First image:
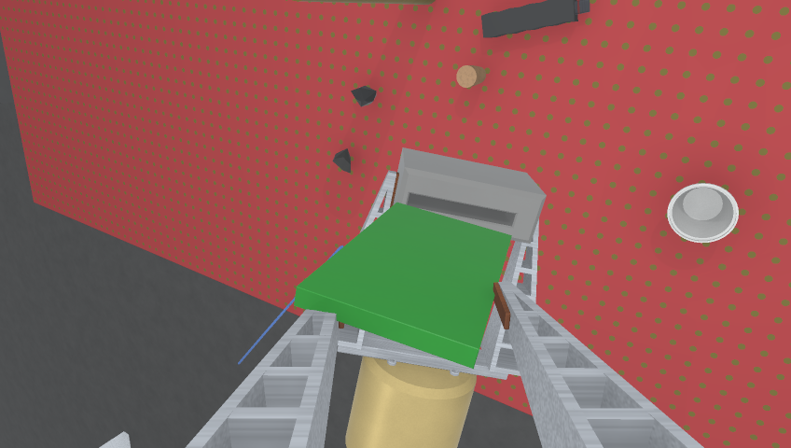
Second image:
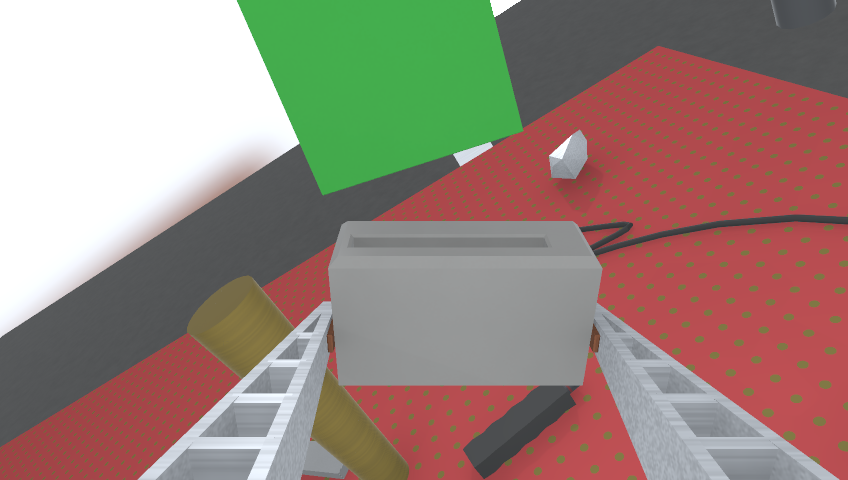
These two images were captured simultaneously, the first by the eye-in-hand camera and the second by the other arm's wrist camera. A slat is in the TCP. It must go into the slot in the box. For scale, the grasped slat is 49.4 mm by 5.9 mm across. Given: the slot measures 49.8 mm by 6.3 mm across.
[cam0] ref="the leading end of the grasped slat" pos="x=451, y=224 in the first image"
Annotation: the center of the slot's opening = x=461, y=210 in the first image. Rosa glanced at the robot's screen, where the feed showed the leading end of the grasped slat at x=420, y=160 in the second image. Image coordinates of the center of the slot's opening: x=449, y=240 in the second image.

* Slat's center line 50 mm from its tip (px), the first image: x=421, y=268
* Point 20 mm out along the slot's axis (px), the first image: x=467, y=227
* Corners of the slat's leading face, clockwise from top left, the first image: x=397, y=201, x=512, y=235, x=508, y=248, x=394, y=214
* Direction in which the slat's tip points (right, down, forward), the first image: [0.29, -0.28, 0.91]
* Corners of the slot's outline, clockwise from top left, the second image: x=353, y=234, x=544, y=234, x=549, y=246, x=350, y=246
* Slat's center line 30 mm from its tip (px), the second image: x=376, y=33
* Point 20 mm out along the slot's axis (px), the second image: x=450, y=165
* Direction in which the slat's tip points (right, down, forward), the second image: [0.31, 0.85, 0.42]
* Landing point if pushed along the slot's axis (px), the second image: x=420, y=240
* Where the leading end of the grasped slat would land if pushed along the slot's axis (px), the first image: x=446, y=207
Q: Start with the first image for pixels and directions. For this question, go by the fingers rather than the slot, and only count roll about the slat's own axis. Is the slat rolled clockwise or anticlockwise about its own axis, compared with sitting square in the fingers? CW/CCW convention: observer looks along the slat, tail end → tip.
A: Clockwise
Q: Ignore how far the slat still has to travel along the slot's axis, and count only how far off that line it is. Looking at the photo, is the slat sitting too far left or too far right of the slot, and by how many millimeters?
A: Too far left, 6.1 mm
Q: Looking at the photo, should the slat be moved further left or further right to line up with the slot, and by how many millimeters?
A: Further right, 6.1 mm
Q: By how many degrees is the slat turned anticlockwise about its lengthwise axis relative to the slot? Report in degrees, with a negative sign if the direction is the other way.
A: 0.7
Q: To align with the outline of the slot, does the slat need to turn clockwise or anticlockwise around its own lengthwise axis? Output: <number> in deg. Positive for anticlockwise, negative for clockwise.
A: -0.7
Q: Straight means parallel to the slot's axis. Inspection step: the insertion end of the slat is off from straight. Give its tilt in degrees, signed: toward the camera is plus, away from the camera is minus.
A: -10.5°
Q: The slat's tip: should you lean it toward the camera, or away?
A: toward
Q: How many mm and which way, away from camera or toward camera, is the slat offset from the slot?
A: 3.9 mm toward the camera.
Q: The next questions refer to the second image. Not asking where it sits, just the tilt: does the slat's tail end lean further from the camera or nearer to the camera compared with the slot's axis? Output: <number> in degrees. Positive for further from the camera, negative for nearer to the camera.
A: 0.6
